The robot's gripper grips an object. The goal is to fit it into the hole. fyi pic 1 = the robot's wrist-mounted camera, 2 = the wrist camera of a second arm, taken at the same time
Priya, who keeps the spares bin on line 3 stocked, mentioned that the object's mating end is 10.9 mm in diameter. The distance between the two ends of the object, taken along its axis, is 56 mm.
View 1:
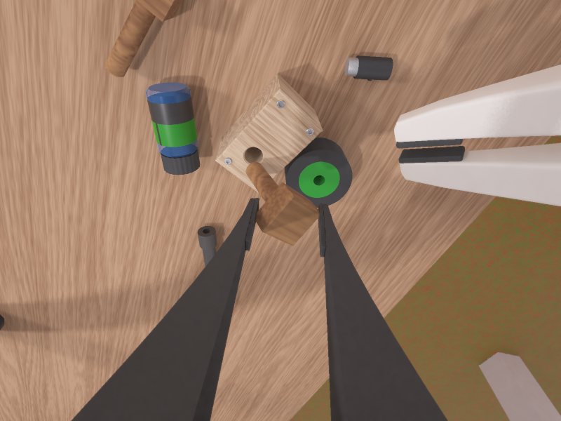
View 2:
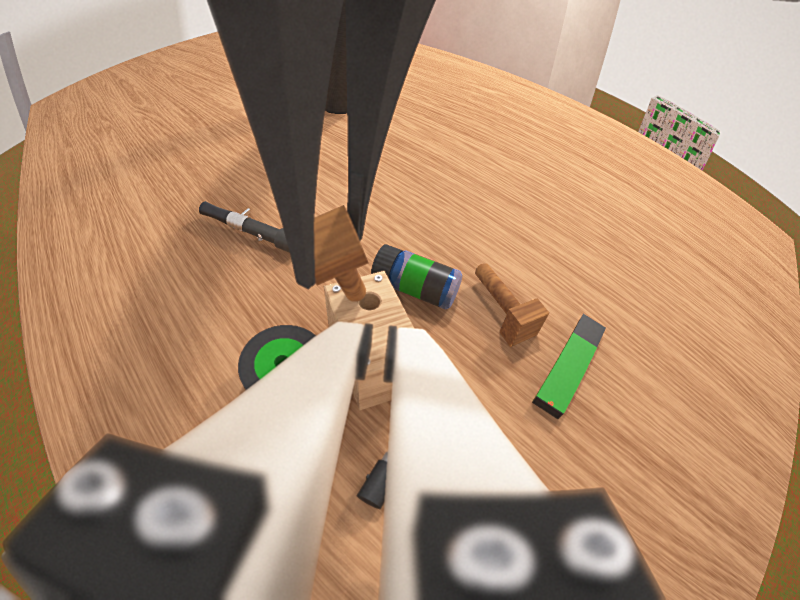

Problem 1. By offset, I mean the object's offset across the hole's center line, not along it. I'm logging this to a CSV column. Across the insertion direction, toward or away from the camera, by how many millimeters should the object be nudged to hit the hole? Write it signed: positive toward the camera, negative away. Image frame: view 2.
4.1
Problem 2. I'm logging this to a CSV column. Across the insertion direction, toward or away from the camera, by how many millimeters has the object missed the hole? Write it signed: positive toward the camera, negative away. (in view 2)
-4.1
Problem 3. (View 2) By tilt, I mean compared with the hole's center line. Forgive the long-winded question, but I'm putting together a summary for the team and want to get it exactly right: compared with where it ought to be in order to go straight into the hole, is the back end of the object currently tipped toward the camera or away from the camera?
Toward
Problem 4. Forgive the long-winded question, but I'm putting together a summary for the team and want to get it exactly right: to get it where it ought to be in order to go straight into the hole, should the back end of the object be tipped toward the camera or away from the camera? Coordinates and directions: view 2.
Away
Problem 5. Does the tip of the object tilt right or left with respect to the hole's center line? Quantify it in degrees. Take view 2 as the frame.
right, 11 degrees
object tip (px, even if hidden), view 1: [253, 169]
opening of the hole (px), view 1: [253, 156]
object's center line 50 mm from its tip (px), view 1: [288, 215]
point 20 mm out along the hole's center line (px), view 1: [252, 172]
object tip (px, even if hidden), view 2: [356, 292]
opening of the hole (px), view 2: [369, 300]
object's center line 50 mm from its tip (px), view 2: [330, 244]
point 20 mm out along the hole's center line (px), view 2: [369, 273]
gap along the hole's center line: 1.6 mm
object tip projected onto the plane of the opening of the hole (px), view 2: [356, 294]
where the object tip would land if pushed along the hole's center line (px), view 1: [253, 167]
